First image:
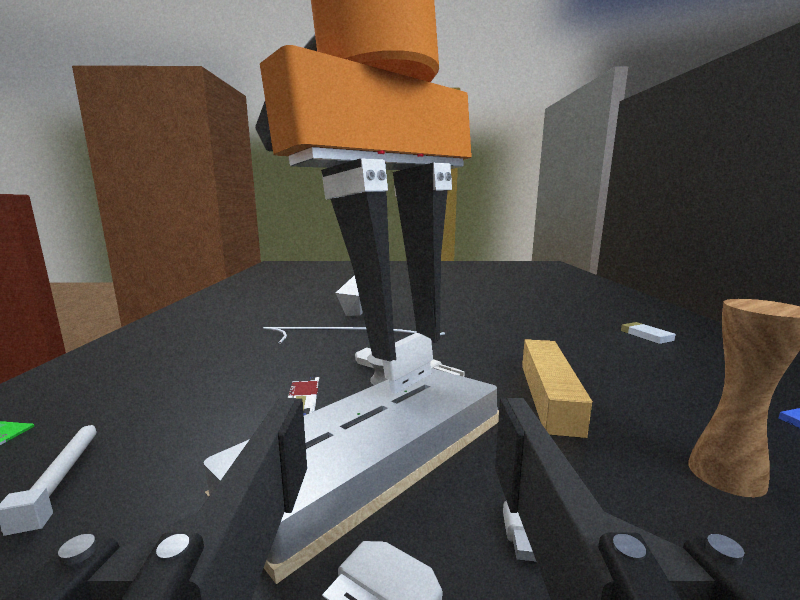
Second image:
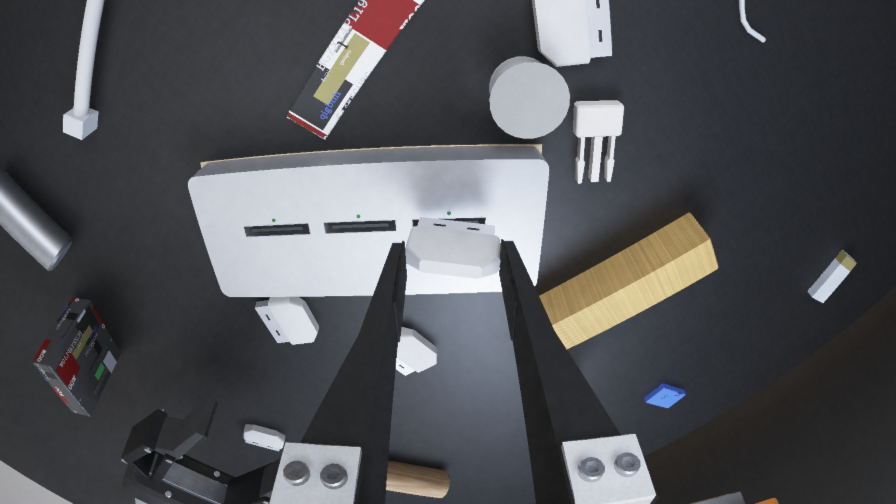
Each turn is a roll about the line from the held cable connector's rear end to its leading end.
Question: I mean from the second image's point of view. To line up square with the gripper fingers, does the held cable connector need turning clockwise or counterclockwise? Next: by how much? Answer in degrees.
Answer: Counterclockwise, 5°
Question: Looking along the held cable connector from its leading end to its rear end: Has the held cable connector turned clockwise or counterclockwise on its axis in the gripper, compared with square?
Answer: Counterclockwise
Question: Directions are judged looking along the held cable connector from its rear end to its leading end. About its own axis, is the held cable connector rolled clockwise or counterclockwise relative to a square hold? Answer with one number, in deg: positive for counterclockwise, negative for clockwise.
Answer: -5
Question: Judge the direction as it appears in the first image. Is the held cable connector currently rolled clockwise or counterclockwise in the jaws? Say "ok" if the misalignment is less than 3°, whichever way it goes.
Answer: Clockwise
